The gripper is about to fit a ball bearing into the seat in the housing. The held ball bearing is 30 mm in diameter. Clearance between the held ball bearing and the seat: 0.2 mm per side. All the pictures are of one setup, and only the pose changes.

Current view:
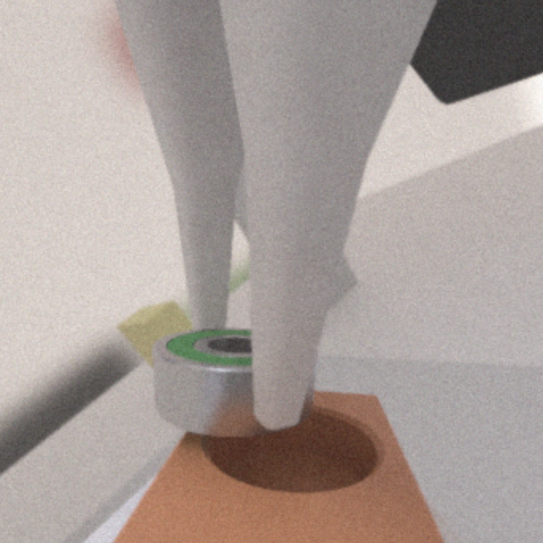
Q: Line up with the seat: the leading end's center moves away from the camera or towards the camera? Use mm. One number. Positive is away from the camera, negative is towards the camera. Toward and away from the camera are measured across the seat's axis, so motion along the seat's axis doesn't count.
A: -8.4

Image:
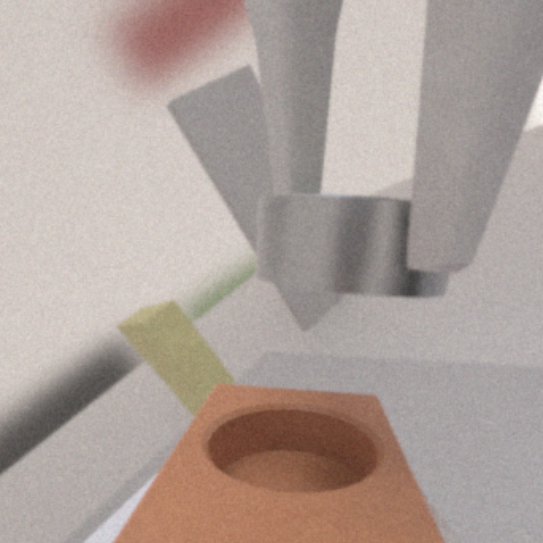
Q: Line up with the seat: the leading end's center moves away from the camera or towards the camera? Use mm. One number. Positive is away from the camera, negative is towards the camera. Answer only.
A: -1.9

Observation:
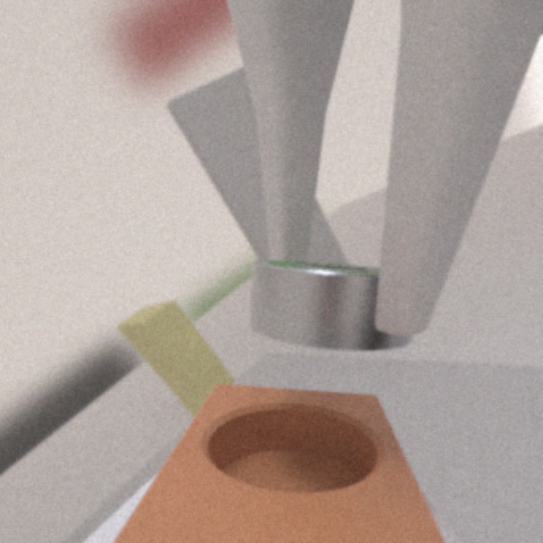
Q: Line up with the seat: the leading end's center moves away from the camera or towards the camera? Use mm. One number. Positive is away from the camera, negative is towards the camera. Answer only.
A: -9.2
